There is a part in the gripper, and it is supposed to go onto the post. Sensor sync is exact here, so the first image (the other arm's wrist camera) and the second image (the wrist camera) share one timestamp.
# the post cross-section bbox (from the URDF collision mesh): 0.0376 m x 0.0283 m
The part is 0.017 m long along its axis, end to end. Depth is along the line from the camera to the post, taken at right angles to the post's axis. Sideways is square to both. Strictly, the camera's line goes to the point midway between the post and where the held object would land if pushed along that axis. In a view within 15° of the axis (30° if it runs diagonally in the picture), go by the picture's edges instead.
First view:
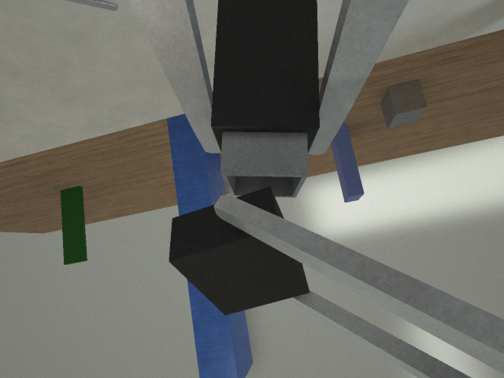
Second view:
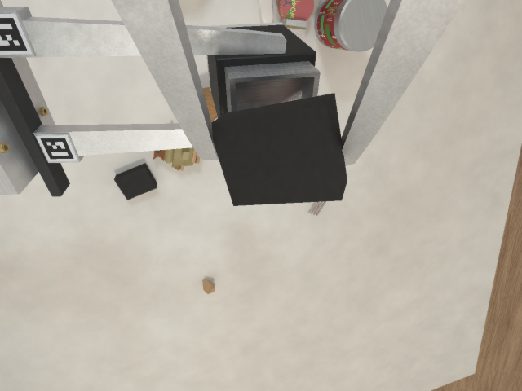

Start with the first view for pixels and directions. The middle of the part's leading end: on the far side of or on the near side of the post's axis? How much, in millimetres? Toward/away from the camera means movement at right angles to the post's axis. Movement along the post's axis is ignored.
far side, 0.3 mm
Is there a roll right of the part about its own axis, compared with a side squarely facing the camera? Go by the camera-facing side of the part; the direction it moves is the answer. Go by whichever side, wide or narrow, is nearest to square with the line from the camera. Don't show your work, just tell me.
no
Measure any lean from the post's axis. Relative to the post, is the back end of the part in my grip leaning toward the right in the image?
Yes
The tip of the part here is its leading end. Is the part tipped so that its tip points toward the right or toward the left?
Its tip points toward the left.
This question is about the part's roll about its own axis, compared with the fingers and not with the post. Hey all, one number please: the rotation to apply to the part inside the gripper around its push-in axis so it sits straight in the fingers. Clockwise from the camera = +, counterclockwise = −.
15.4°
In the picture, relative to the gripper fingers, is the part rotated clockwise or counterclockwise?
It's rotated counterclockwise.
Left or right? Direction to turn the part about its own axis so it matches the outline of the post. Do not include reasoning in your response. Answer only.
right
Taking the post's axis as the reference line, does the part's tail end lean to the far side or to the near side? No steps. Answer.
near side
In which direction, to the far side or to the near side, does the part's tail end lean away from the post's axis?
near side
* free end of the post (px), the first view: [263, 187]
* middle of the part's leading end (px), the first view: [242, 238]
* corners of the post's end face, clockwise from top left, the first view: [220, 173], [307, 175], [295, 197], [231, 196]
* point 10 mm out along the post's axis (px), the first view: [263, 213]
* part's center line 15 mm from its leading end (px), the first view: [247, 274]
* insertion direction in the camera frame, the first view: [0.03, -0.98, 0.21]
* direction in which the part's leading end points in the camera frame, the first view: [-0.12, -0.70, 0.70]
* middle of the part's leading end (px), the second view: [286, 145]
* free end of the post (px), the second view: [274, 108]
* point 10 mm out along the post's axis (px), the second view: [281, 118]
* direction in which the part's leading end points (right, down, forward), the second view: [0.34, -0.47, 0.82]
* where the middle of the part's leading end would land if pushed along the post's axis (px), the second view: [274, 124]
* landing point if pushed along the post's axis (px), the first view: [244, 187]
